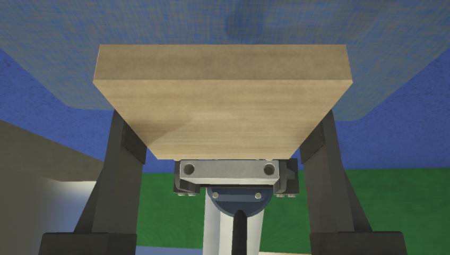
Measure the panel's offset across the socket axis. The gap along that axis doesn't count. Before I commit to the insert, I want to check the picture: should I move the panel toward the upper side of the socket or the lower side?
Move it toward the lower side in the picture.

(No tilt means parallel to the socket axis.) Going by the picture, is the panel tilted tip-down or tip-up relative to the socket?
tip-down

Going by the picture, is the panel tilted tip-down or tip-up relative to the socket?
tip-down

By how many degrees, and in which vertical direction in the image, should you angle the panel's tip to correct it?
6.1° up

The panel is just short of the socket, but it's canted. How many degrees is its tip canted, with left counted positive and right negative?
+6.4°
